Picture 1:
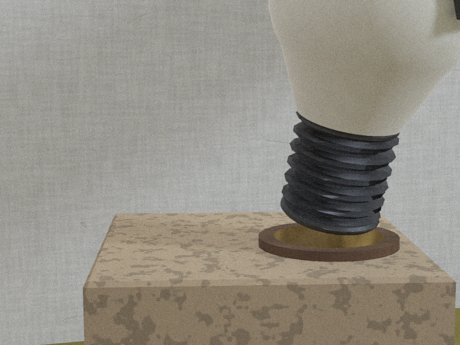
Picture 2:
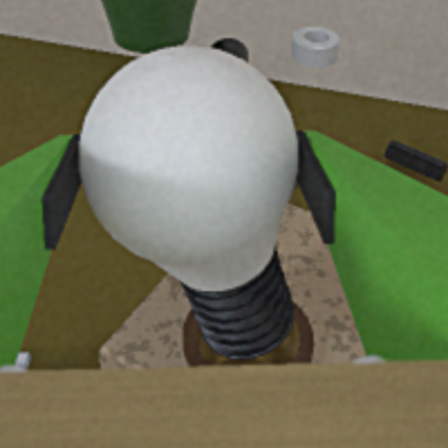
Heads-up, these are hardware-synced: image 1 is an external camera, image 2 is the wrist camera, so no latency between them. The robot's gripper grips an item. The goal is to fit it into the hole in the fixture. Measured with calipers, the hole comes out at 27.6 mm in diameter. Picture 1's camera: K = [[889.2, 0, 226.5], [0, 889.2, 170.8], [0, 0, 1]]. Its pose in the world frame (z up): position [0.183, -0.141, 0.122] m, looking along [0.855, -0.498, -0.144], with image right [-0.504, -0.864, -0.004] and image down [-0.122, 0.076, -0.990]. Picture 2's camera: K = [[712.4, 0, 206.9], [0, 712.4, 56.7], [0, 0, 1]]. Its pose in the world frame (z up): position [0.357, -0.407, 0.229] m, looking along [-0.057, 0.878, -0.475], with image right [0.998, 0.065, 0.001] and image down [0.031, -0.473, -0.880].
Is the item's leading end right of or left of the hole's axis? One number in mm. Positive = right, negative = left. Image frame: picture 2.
0
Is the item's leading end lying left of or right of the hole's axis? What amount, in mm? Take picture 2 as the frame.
0 mm
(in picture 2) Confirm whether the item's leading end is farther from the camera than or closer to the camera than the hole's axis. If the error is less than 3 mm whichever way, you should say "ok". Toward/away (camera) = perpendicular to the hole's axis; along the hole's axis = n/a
ok
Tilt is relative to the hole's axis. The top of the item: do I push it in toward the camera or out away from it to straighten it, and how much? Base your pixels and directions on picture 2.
Out away from the camera, 2 degrees
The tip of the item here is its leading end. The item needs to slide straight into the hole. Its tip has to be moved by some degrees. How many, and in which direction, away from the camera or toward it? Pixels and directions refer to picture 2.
2 degrees, toward the camera.
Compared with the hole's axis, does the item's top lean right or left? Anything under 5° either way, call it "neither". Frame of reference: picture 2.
Left
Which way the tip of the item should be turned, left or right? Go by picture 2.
It should be turned to the left.
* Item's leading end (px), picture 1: (328, 214)
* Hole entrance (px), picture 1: (328, 235)
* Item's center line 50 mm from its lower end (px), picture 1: (370, 19)
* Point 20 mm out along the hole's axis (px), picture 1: (329, 156)
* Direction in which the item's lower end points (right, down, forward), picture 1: [-0.15, 0.92, 0.36]
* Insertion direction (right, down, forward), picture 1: [0.00, 0.99, 0.14]
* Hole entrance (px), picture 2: (247, 334)
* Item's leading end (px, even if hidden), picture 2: (248, 320)
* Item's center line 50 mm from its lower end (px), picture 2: (196, 175)
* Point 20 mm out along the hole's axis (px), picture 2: (250, 280)
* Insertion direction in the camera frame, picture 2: [0.00, 0.88, 0.47]
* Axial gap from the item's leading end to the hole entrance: 5 mm
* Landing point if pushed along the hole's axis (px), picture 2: (248, 334)
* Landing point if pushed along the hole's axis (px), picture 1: (328, 235)
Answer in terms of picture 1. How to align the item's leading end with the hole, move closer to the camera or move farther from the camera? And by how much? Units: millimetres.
0 mm
